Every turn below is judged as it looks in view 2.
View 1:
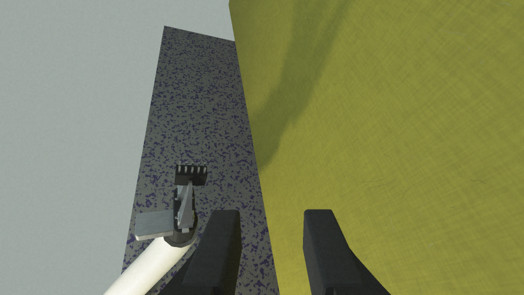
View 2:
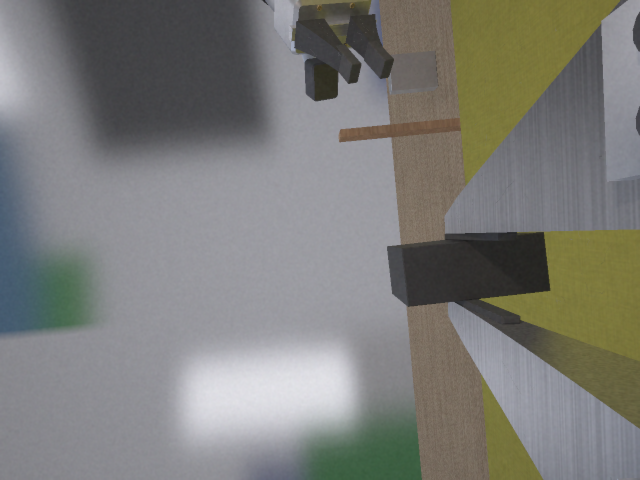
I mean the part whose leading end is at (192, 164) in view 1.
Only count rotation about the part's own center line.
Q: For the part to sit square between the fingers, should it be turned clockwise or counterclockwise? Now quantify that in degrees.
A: clockwise, 4.2°
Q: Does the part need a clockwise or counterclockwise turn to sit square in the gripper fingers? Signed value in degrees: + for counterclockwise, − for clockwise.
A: -4.2
